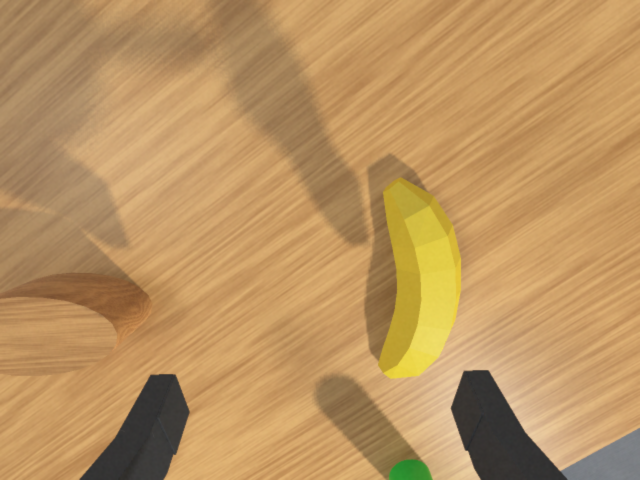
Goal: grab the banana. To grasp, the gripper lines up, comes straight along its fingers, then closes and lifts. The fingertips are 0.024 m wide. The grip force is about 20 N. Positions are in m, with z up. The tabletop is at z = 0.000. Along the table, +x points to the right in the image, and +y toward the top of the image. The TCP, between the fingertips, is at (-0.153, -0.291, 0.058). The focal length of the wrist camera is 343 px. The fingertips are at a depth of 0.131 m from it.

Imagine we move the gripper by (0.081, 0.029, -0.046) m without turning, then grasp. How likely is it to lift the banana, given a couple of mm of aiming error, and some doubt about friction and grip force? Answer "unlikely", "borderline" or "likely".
likely

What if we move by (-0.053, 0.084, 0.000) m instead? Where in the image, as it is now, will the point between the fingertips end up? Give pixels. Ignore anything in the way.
(156, 166)

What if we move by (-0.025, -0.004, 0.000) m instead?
(255, 402)

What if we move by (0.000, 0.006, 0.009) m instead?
(320, 393)
